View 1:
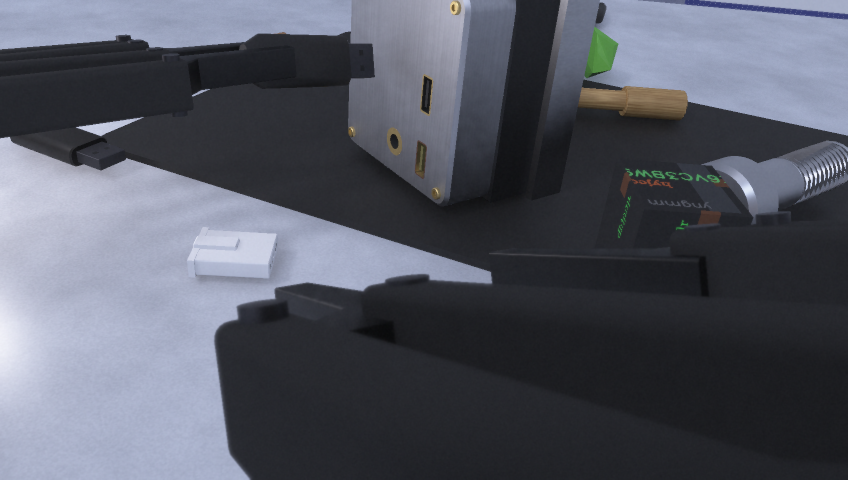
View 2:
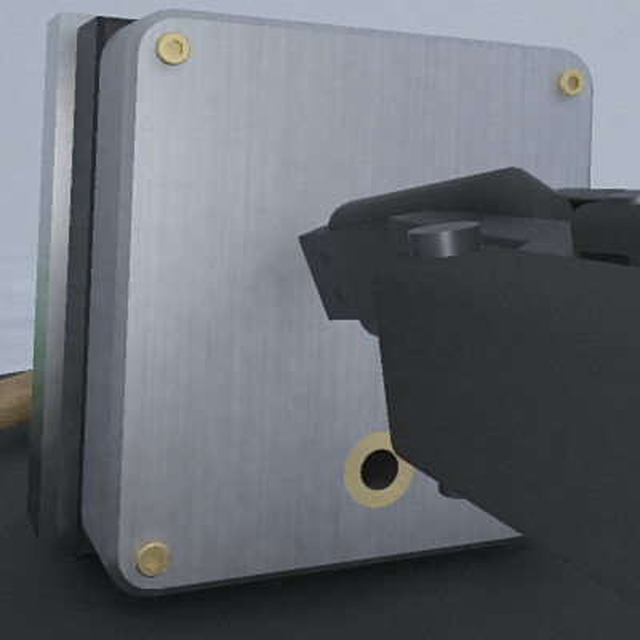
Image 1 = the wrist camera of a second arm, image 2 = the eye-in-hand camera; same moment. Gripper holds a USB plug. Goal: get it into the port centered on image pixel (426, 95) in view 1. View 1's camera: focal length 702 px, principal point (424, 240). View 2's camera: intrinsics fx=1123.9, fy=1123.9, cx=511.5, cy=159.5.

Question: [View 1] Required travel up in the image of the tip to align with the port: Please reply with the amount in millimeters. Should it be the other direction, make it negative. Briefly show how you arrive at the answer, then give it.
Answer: Tip at (370, 61), port at (426, 95)
Gap along the axis ≈ 5.5 mm
Pushed straight in, it lands at (383, 59)
Its miss has a component of 41.4 px up in the image
Scale that way ≈ 2.86 px/mm
Offset = 41.4 / 2.86 = 14.5 mm
Final answer: -14.5
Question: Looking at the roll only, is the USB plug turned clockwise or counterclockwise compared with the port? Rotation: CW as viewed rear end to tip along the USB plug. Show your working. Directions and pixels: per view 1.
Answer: Across its tip, its midline runs from (369, 44) to (371, 77)
Matched to the port, that would run from (372, 44) to (367, 77)
So it's rolled about 21° counterclockwise
Final answer: counterclockwise
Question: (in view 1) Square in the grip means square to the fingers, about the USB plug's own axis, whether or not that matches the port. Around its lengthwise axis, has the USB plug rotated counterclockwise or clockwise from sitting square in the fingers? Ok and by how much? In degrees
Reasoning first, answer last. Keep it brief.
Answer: Across its tip, its midline runs from (369, 44) to (371, 77)
Square in the fingers, that would run from (371, 44) to (369, 77)
So it's rolled about 12° counterclockwise
Final answer: 12° counterclockwise
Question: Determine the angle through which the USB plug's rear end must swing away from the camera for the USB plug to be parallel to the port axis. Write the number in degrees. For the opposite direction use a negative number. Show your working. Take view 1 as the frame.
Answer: If it were straight, the USB plug would be seen about 60° from end-on
It's seen about 52° from end-on
Its rear end leans 60 - 52 = 8° towards the camera, so its tip points away from the camera
Final answer: 8
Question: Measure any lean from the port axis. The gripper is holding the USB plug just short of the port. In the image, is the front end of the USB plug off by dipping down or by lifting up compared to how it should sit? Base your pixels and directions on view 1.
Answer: down
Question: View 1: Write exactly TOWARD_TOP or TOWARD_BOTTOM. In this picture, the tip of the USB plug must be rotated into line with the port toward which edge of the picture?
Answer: TOWARD_TOP
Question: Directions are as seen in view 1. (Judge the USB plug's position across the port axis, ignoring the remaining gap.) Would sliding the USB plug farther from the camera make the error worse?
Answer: Yes
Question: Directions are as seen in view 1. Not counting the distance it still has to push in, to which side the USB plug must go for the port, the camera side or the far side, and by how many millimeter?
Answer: To the camera side, 25.3 mm.
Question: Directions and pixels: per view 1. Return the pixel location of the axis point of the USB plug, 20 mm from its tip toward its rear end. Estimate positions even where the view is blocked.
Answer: (325, 61)
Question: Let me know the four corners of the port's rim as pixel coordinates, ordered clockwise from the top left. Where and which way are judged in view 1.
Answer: (424, 75), (432, 80), (429, 114), (421, 109)
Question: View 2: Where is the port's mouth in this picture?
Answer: (495, 293)
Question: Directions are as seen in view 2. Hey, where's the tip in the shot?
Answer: (326, 272)
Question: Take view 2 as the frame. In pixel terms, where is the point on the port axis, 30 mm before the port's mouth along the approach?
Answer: (609, 318)
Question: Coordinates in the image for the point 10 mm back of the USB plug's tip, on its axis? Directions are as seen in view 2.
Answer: (362, 269)
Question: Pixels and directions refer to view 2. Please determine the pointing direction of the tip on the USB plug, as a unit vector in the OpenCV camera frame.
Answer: [-0.58, 0.13, 0.81]
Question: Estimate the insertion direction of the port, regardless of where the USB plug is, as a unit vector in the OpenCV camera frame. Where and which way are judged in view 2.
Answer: [-0.49, 0.00, 0.87]
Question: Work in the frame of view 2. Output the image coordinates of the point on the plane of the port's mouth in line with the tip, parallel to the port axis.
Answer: (312, 269)
